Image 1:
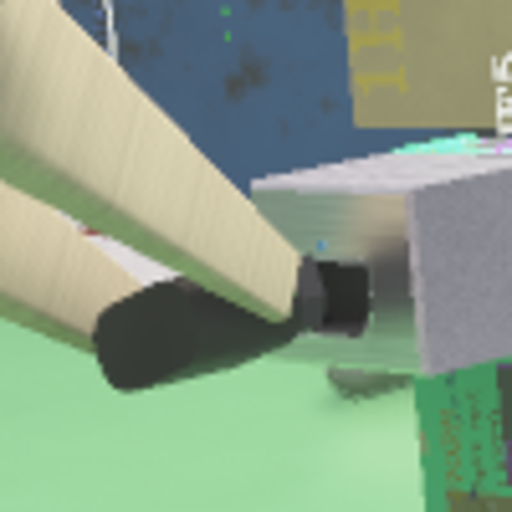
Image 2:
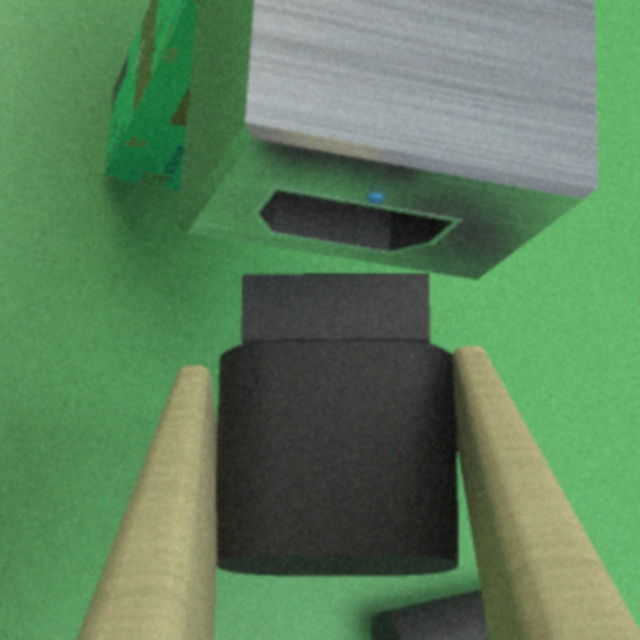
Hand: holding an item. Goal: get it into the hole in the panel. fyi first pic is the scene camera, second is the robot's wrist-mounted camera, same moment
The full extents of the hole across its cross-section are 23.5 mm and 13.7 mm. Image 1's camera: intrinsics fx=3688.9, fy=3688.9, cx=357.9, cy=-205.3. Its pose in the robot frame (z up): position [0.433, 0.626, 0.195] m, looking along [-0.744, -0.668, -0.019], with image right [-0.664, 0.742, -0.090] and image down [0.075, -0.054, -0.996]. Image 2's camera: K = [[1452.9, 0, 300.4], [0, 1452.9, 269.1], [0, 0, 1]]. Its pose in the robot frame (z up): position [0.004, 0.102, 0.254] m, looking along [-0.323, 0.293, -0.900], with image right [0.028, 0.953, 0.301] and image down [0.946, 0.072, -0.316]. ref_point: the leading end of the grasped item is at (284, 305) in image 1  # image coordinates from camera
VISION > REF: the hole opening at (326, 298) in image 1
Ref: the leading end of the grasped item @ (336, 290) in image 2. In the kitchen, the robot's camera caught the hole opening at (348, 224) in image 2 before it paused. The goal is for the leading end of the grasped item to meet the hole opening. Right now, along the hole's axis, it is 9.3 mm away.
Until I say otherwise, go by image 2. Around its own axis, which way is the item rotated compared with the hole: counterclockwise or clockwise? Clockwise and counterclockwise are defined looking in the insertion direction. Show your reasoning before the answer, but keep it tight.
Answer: Across its tip, its midline runs from (246, 290) to (426, 289)
Matched to the hole, that would run from (249, 280) to (420, 299)
So it's rolled about 20° counterclockwise
Answer: Counterclockwise
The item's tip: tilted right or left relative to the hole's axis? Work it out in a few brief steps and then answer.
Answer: Tip at (336, 290)
30 mm back along its center line: (336, 527)
If it were straight, that would be at (324, 527)
The difference has a component of 12.0 px right
At about 8.41 px/mm, that's 12.0 / 8.41 = 1.4 mm
Its tail end leans asin(1.4 / 30) = 3° that way, so its tip points left
Answer: Left
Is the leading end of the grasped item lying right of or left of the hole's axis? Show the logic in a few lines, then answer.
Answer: Tip at (336, 290), hole at (348, 224)
Gap along the axis ≈ 9.3 mm
Pushed straight in, it lands at (339, 222)
Its miss has a component of 9.3 px left
Scale that way ≈ 7.78 px/mm
Offset = 9.3 / 7.78 = 1.2 mm
Answer: Left
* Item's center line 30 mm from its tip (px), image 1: (164, 332)
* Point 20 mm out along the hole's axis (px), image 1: (245, 317)
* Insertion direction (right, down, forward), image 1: [0.73, -0.08, 0.68]
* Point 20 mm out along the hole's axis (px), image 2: (341, 373)
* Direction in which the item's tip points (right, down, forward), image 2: [0.01, -0.94, 0.35]
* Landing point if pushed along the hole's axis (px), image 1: (321, 296)
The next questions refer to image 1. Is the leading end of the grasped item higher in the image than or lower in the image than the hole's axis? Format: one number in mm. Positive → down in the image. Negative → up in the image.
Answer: -0.5
